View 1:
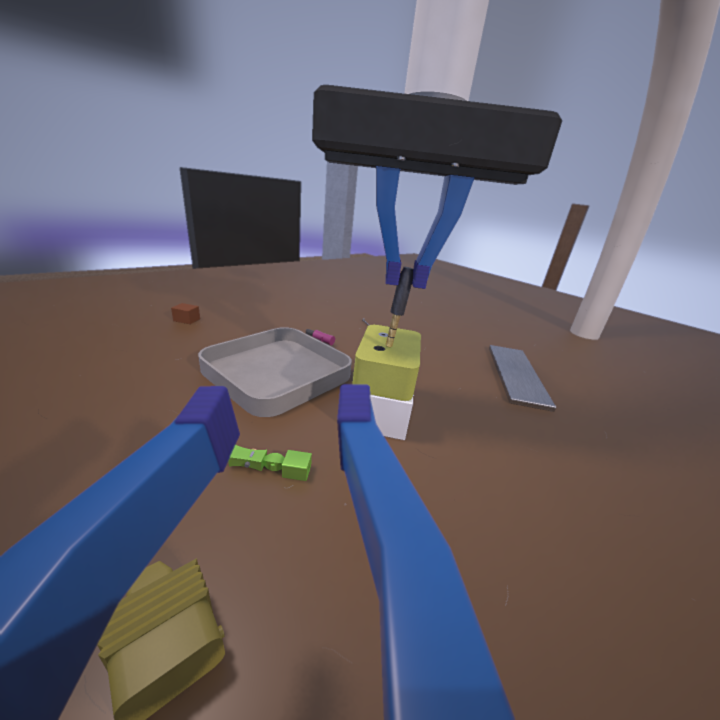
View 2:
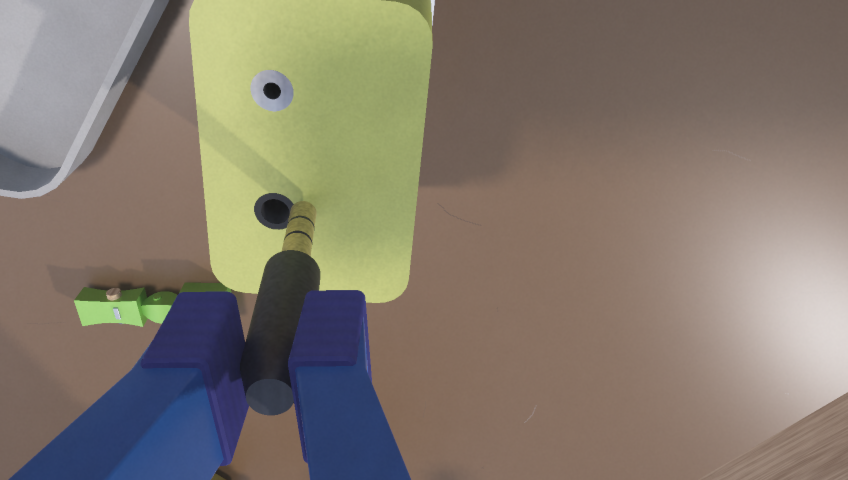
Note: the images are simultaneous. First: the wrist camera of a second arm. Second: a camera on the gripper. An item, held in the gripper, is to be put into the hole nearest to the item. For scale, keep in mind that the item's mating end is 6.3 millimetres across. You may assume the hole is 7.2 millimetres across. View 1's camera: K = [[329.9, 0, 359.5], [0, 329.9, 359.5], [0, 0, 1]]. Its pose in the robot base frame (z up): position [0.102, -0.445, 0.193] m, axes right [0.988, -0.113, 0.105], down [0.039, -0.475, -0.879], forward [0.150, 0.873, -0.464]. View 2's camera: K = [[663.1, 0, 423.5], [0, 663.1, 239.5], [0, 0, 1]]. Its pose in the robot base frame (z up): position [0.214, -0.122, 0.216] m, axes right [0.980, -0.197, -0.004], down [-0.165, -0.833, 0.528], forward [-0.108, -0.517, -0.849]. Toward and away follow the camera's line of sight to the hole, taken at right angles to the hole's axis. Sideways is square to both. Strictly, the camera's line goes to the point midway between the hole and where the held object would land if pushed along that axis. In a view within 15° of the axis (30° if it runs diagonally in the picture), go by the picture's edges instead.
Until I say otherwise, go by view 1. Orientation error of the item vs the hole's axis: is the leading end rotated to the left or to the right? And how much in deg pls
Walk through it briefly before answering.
Leading end at (388, 346)
50 mm back along its center line: (403, 289)
If it were straight, that would be at (397, 289)
The difference has a component of 5.2 px to the right
At about 1.27 px/mm, that's 5.2 / 1.27 = 4.1 mm
Its rear end leans asin(4.1 / 50) = 5° that way, so its leading end points to the left
Final answer: left, 5°
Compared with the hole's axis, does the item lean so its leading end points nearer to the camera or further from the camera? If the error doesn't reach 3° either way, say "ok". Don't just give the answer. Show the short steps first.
If it were straight, the item would be seen about 65° from end-on
It's seen about 69° from end-on
Its rear end leans 69 - 65 = 4° further from the camera, so its leading end points nearer to the camera
Final answer: nearer
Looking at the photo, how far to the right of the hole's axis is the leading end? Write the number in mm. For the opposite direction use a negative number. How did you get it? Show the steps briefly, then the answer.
Leading end at (388, 346), hole at (379, 348)
Gap along the axis ≈ 2.4 mm
Pushed straight in, it lands at (388, 348)
Its miss has a component of 8.8 px to the right
Scale that way ≈ 1.16 px/mm
Offset = 8.8 / 1.16 = 7.6 mm
Final answer: 7.6
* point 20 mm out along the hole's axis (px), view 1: (382, 326)
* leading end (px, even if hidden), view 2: (303, 211)
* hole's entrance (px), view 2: (275, 211)
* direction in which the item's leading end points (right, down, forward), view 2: [-0.08, -0.48, 0.88]
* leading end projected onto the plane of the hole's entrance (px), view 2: (305, 206)
